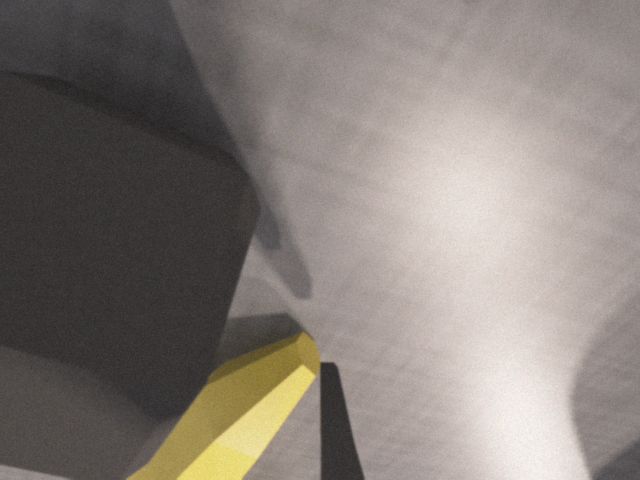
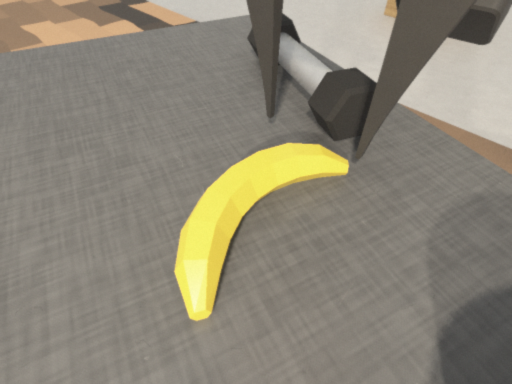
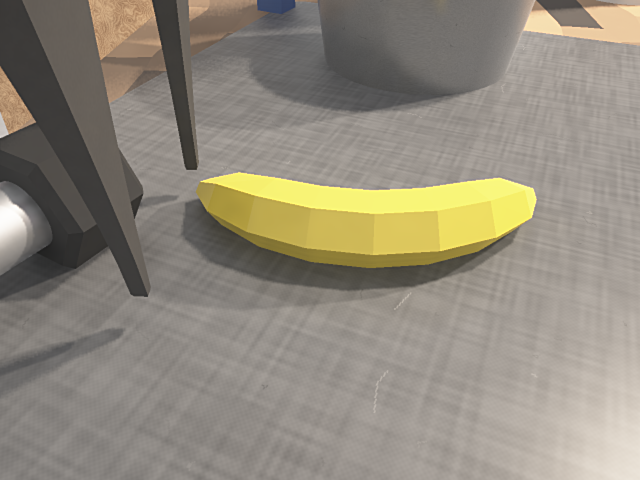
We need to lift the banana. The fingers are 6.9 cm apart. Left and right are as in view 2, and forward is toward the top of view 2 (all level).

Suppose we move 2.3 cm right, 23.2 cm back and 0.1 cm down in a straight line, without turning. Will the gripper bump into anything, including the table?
Yes
